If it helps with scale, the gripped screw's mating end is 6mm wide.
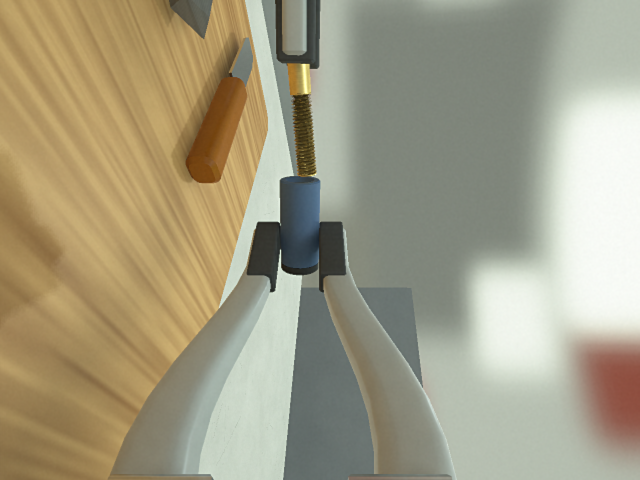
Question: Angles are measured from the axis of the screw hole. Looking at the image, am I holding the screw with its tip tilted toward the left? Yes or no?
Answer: No
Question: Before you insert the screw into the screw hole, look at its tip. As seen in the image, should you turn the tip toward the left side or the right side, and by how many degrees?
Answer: The left side, 5 degrees
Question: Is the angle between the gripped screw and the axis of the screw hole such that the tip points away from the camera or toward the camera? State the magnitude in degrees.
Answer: away, 3 degrees
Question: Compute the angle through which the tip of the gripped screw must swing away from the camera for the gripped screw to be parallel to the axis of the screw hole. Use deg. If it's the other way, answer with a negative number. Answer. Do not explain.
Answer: -3
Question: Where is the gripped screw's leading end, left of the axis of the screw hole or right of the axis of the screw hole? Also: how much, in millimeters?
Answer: right, 2 mm
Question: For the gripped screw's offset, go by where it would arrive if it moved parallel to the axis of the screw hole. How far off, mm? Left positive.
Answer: -2 mm
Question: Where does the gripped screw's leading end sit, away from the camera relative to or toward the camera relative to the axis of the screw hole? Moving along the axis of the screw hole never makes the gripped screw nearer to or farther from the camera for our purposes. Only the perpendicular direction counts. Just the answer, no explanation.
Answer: toward
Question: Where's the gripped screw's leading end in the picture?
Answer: [307, 174]
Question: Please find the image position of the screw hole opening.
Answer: [299, 179]
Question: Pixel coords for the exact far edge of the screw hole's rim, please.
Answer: [300, 177]
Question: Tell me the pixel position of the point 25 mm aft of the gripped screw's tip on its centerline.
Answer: [299, 82]
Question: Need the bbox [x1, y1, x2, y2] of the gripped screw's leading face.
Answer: [297, 172, 316, 177]
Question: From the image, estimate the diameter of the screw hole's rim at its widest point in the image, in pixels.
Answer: 20 px
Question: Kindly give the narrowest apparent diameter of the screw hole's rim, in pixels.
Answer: 4 px
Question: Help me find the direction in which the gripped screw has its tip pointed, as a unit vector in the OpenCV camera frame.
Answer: [0.06, 0.91, 0.40]
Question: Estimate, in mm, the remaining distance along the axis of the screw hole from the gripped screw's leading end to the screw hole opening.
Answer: 2 mm
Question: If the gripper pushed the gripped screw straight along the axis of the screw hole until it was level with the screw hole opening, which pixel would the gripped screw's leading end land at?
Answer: [307, 182]
